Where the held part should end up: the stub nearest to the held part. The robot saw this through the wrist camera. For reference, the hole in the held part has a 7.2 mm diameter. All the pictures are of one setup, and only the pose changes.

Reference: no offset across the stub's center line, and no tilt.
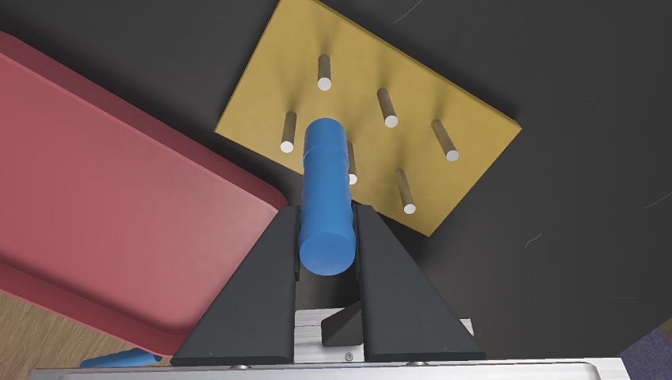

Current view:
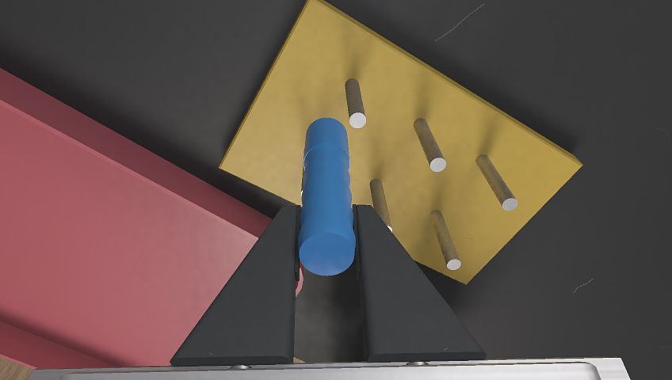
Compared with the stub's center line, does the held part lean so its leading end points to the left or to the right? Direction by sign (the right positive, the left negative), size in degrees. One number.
+0.5
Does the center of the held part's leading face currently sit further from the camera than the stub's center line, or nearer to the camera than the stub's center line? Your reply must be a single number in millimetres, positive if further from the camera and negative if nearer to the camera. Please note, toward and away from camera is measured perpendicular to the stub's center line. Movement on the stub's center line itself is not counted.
+1.2
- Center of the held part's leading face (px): (326, 136)
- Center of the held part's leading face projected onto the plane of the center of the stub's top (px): (326, 126)

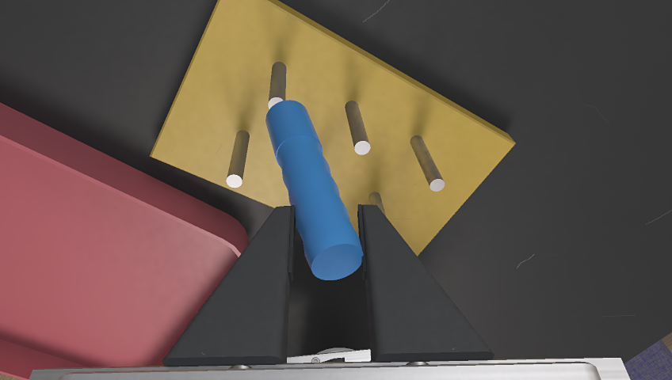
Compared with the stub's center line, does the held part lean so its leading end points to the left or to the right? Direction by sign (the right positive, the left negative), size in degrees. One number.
-11.5
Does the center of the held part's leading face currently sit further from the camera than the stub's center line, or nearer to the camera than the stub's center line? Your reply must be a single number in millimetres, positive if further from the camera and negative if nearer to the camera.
-0.7
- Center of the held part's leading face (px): (286, 118)
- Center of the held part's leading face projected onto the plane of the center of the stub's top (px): (287, 104)

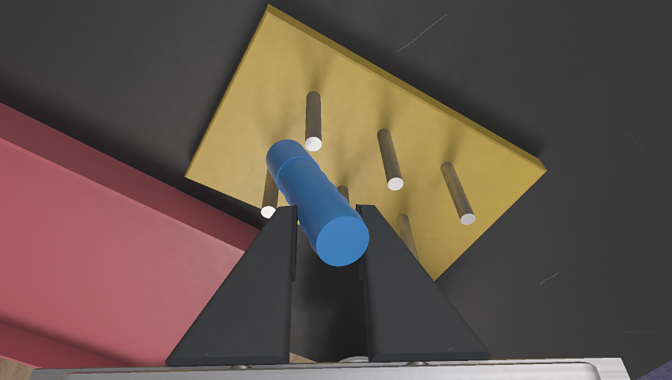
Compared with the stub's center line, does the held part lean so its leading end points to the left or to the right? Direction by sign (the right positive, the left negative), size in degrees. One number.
-14.1
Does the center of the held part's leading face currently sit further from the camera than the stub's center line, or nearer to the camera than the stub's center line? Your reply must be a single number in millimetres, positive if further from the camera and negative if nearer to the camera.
+2.7
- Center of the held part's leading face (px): (286, 159)
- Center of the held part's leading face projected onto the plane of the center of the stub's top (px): (287, 148)

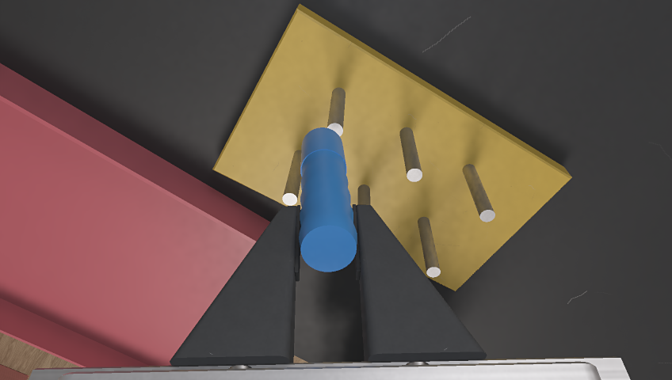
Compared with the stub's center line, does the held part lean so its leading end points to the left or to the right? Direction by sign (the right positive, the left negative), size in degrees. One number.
-4.6
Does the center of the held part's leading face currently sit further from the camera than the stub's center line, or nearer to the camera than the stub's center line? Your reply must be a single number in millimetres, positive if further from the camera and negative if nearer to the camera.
+0.7
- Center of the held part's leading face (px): (322, 146)
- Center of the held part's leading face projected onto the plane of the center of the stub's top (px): (324, 130)

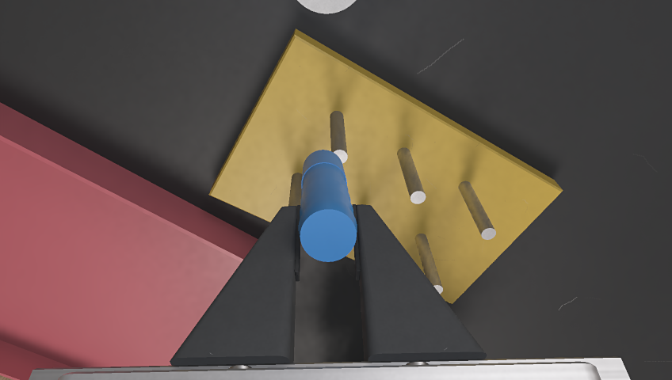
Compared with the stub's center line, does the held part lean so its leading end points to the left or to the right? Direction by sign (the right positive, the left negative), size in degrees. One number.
-1.6
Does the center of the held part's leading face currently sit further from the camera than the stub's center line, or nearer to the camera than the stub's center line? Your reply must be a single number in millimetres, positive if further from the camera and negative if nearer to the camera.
-0.3
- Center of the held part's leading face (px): (323, 169)
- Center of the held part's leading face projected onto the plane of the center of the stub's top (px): (322, 156)
